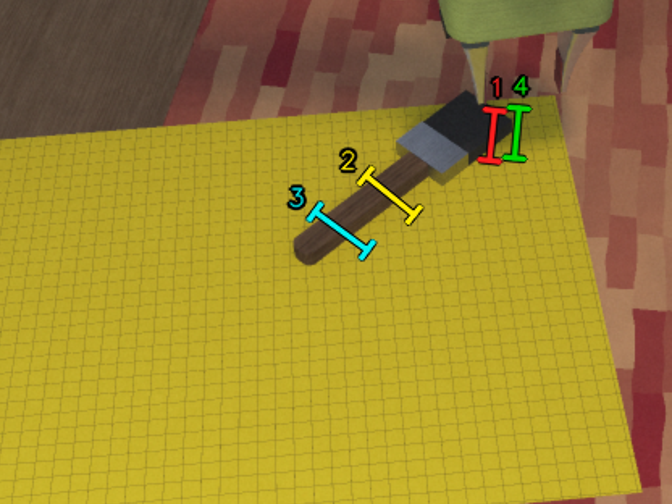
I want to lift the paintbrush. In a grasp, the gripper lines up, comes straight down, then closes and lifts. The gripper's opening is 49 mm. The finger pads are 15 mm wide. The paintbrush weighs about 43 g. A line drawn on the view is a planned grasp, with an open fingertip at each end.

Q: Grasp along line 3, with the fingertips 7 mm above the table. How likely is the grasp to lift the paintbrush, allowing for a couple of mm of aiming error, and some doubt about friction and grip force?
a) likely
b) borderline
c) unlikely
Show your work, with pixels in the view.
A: Open fingertips: (315, 211) and (367, 250)
Way in: clear.
The fingers overlap it by 5 mm from their tips.
Width at the pads: 17 mm
Once gripped, the pads press on it head-on.
Weight: about 43 g
Center of mass: (417, 165), 76 mm horizontally from the middle of where it's gripped
The pads can hold that.
Answer: a
